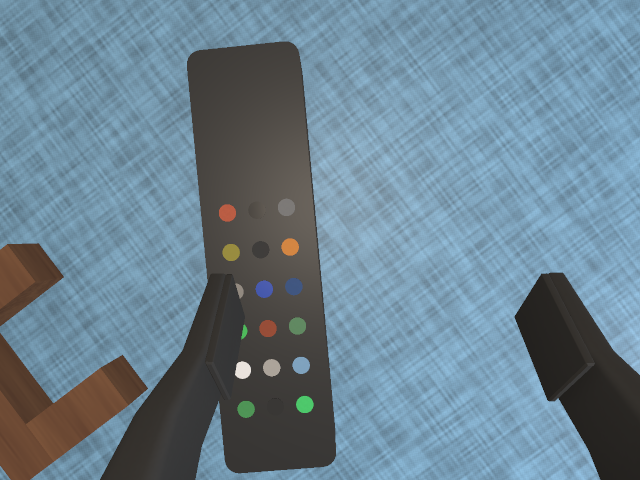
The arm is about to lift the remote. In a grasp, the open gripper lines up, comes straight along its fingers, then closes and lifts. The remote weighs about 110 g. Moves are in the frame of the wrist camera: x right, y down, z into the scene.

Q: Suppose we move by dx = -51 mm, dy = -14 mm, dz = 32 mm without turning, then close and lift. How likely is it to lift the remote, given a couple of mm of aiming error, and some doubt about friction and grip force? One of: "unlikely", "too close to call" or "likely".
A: likely
